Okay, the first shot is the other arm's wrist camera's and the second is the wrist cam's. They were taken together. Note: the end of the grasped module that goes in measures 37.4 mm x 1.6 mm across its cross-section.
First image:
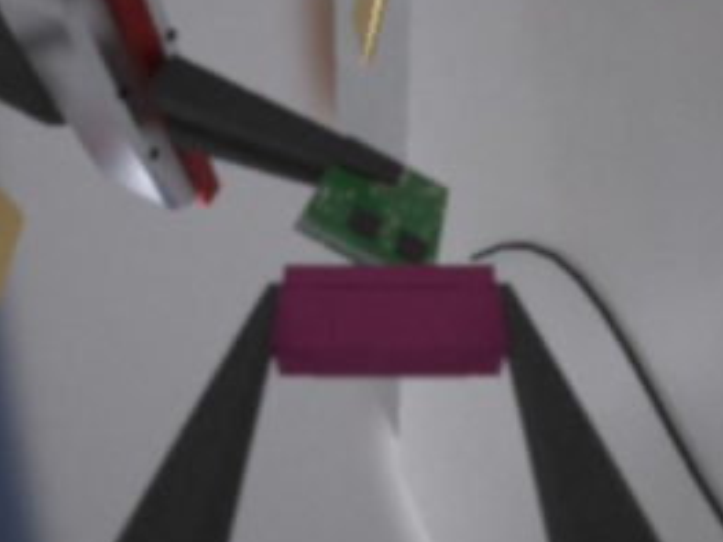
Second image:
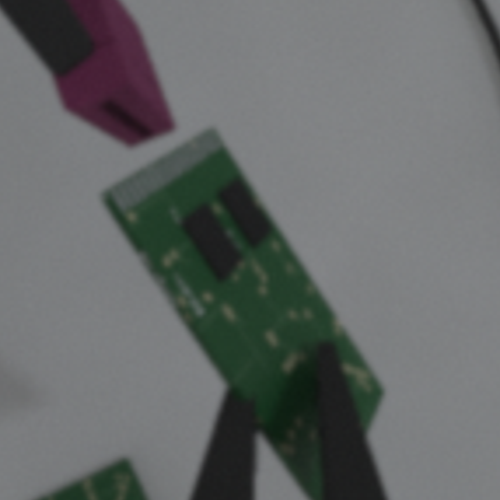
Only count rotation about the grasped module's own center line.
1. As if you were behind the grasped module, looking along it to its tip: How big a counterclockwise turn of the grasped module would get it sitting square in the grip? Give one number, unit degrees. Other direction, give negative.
-23
